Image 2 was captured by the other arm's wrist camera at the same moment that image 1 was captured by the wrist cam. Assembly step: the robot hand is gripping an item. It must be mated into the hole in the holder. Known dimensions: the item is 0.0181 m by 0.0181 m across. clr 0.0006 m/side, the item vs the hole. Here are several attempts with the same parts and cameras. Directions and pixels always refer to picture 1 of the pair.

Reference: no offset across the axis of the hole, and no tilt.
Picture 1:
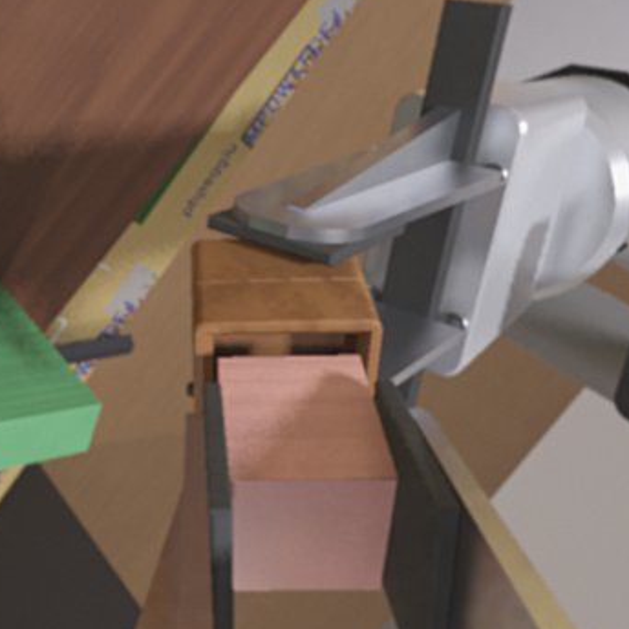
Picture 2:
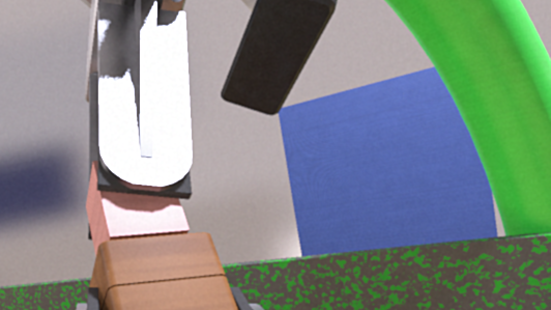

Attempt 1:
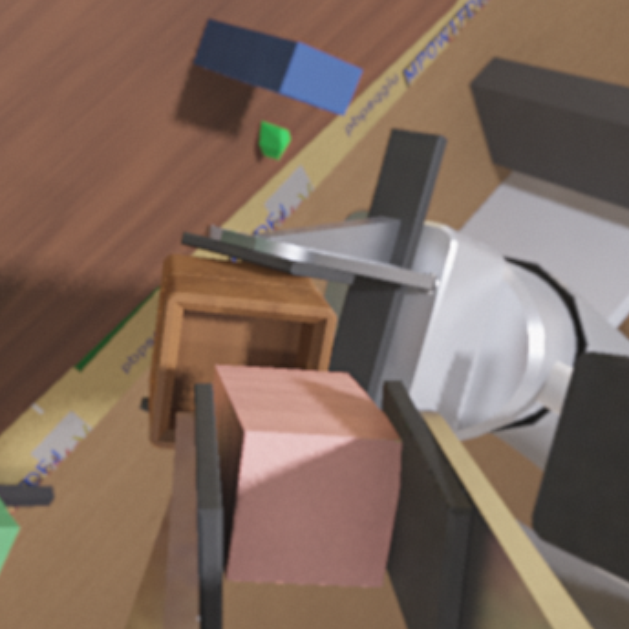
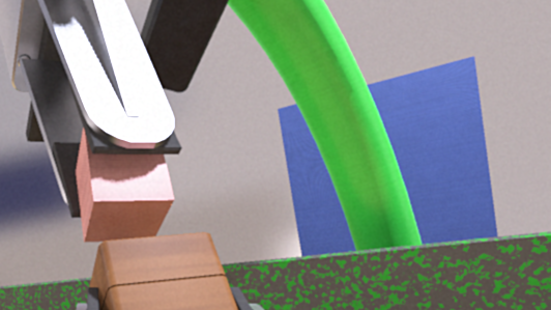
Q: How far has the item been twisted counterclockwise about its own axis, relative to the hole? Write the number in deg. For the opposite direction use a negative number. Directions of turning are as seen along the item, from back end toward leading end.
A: 1.0
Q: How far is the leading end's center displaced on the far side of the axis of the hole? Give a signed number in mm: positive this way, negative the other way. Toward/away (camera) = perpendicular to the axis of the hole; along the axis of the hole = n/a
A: 4
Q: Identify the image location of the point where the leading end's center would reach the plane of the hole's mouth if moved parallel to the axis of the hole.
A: (263, 402)
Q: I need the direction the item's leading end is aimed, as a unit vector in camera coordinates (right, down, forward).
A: [-0.07, -0.24, 0.97]
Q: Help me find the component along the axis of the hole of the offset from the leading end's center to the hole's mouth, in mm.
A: 10 mm

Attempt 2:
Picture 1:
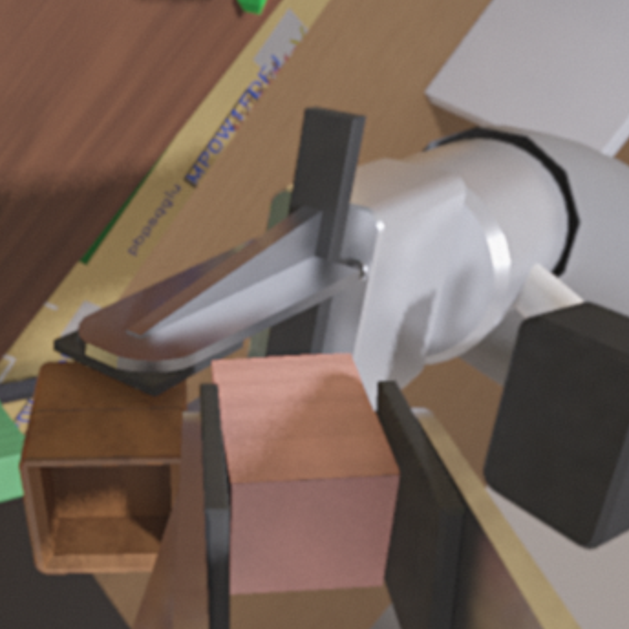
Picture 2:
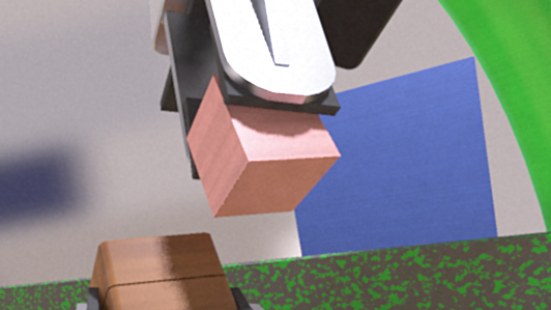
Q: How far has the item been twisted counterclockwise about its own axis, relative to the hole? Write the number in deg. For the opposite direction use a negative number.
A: 0.0
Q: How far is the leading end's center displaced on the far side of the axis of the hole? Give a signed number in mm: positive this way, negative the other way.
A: -21
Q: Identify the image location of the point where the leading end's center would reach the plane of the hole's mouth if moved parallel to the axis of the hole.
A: (277, 407)
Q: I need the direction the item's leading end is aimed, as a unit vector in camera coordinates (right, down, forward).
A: [-0.03, -0.53, 0.85]
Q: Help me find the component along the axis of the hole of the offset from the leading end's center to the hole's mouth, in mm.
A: 1 mm

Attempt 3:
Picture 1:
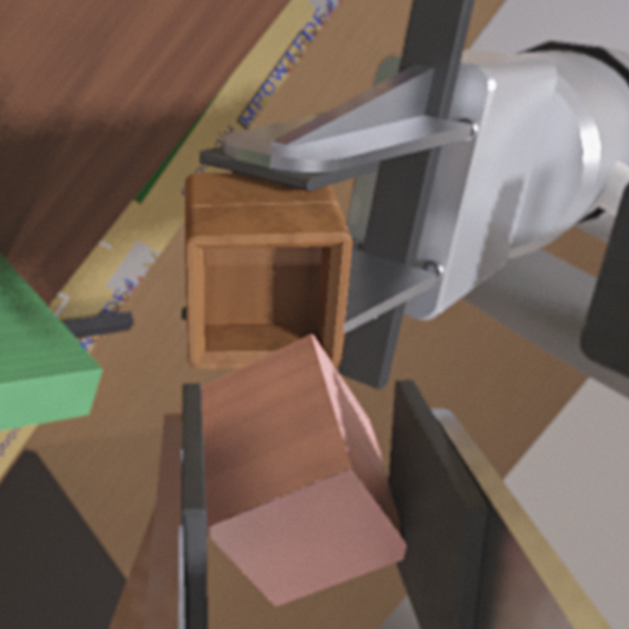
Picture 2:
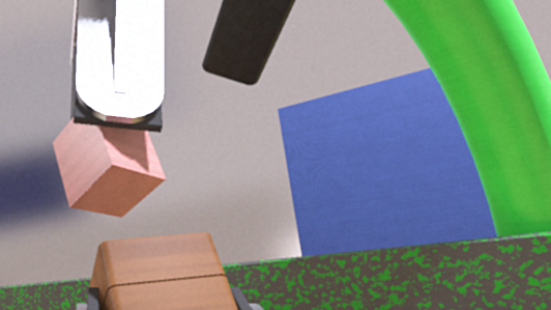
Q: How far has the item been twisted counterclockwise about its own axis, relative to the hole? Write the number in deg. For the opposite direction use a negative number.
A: 29.5
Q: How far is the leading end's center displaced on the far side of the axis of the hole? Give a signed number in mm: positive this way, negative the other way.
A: 2
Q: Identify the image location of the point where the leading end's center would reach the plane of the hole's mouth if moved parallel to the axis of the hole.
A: (265, 317)
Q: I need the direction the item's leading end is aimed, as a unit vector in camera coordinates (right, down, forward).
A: [-0.03, -0.59, 0.81]
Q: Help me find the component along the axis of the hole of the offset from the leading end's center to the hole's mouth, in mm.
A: 21 mm

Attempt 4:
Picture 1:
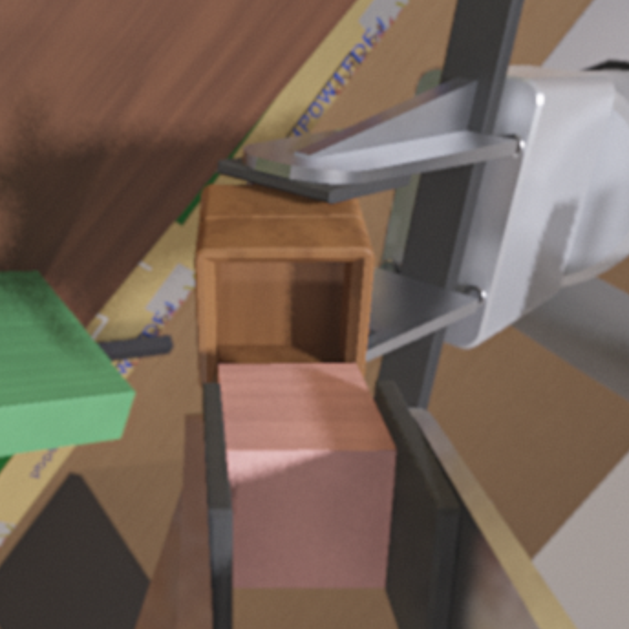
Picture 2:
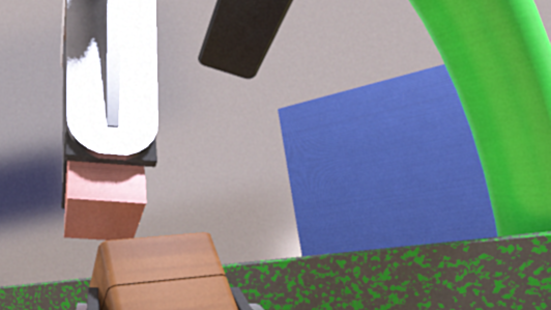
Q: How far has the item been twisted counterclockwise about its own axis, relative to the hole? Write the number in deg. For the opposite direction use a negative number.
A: -0.9
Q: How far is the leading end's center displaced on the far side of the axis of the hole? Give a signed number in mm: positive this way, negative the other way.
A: 8
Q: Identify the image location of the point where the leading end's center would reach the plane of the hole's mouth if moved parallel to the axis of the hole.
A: (281, 369)
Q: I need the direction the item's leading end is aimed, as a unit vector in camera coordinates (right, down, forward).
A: [0.04, -0.34, 0.94]
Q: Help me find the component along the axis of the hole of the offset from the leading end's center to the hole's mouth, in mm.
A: 13 mm
